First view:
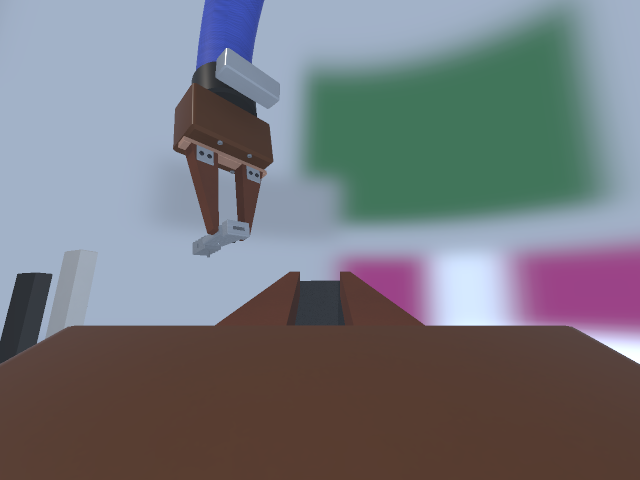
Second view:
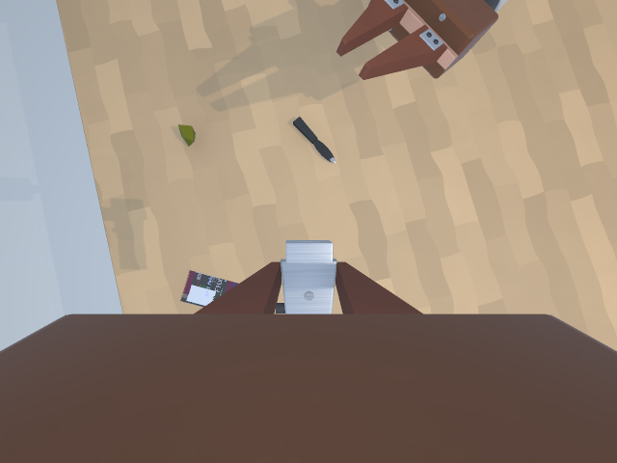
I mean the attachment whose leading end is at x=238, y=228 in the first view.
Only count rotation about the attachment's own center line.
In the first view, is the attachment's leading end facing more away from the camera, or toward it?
Toward
